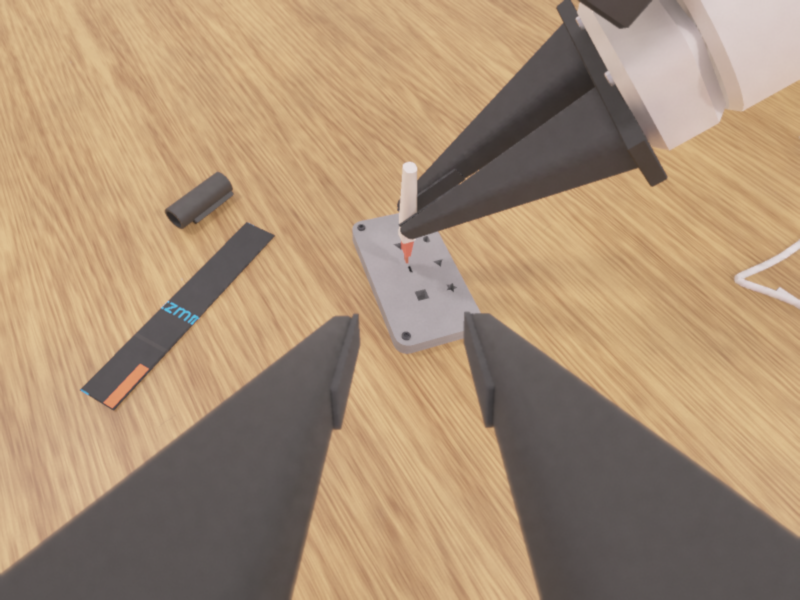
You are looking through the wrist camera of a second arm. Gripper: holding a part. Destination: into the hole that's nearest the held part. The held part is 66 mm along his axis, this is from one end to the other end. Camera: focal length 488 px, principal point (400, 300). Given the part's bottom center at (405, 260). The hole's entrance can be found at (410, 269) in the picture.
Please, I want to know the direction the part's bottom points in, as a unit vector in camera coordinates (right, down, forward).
[-0.02, 0.54, 0.84]
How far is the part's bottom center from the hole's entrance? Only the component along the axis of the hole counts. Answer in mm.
4.4 mm
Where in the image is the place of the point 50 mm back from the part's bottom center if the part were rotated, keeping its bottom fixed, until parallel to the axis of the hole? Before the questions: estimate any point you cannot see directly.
(414, 191)
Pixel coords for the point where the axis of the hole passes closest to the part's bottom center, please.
(410, 264)
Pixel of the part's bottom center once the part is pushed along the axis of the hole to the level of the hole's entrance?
(405, 265)
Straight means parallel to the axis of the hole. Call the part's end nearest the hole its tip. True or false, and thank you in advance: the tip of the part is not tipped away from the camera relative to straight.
False
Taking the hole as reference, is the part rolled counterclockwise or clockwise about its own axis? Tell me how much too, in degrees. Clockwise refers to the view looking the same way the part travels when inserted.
Unclear from this view: probably between 17° clockwise and 19° counterclockwise. A closer look or another angle would help.
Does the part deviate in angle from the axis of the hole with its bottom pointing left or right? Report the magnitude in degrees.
right, 3°
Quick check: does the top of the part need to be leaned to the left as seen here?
No.
